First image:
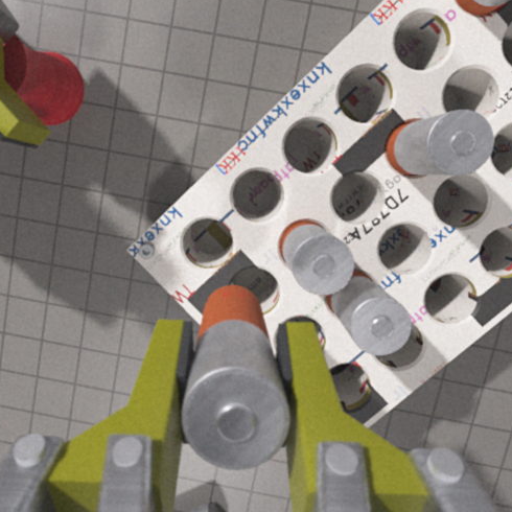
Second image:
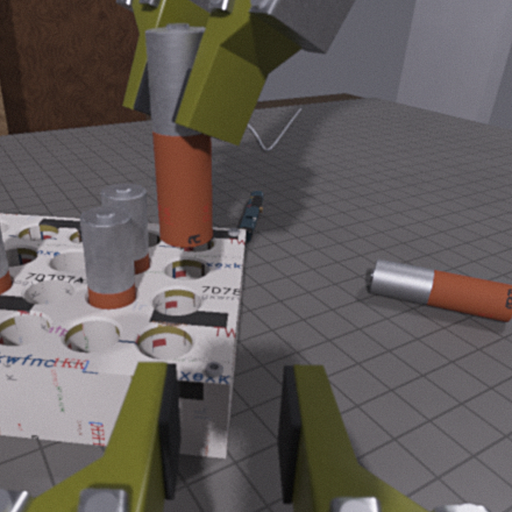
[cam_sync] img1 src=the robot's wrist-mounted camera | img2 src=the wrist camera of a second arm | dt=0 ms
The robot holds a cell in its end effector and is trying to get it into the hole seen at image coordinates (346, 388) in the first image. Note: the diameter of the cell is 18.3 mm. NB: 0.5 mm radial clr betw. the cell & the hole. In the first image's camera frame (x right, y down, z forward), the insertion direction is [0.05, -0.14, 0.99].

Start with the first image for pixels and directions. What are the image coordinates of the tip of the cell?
(232, 313)
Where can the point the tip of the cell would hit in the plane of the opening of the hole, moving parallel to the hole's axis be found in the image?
(233, 288)
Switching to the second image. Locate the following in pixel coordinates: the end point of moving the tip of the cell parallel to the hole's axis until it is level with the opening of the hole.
(186, 310)
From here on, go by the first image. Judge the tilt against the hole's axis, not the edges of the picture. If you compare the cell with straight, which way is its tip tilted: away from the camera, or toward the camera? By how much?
Away from the camera, 2 degrees
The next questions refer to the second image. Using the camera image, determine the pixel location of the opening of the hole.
(194, 242)
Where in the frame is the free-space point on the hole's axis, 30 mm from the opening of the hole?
(194, 182)
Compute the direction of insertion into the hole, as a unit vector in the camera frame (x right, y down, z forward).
[-0.02, 0.87, 0.49]
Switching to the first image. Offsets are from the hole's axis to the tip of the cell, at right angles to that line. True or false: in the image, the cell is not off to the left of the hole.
False
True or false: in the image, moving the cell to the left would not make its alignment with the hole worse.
False
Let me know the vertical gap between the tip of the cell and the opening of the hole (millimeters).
31.0 mm
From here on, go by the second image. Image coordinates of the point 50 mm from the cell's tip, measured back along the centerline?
(180, 85)
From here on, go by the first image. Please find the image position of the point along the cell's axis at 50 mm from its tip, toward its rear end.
(234, 382)
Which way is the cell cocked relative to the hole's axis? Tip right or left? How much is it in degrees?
left, 2°
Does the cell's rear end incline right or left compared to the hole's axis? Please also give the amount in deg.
right, 2°
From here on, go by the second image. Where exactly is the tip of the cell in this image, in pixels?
(186, 236)
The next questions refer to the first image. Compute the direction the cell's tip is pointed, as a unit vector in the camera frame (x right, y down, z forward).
[0.03, -0.11, 0.99]
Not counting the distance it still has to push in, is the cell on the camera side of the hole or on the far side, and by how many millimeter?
On the camera side, 50.7 mm.
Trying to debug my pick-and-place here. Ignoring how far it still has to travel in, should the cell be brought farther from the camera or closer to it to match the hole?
Farther
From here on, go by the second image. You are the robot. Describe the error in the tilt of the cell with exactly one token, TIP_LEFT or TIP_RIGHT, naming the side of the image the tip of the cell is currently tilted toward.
TIP_RIGHT
